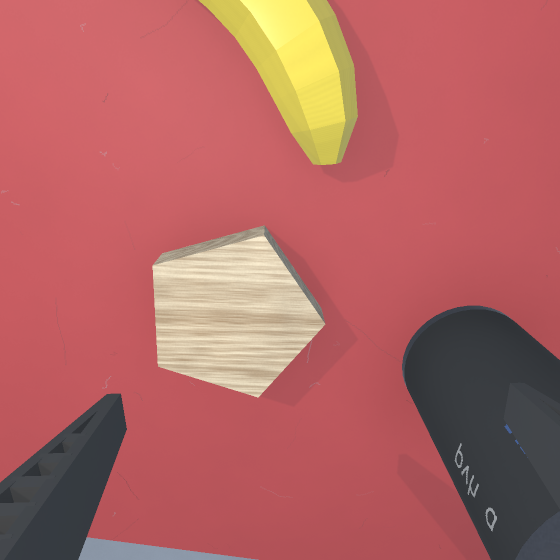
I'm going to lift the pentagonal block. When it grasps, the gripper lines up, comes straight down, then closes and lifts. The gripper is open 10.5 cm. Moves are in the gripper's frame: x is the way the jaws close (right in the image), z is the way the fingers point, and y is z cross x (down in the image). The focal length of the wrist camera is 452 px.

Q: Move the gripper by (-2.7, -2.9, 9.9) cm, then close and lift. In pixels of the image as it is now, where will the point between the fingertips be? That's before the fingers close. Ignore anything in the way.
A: (237, 223)

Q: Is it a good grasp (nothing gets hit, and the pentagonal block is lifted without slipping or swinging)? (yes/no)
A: no

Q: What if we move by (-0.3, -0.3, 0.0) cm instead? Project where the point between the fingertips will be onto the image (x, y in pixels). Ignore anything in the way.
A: (303, 398)

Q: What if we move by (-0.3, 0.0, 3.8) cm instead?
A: (297, 340)

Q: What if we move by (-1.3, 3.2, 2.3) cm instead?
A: (272, 446)

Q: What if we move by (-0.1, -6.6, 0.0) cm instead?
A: (312, 160)

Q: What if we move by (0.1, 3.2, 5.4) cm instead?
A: (305, 391)

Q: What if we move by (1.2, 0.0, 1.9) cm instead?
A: (349, 369)

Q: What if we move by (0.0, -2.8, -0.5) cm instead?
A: (318, 319)
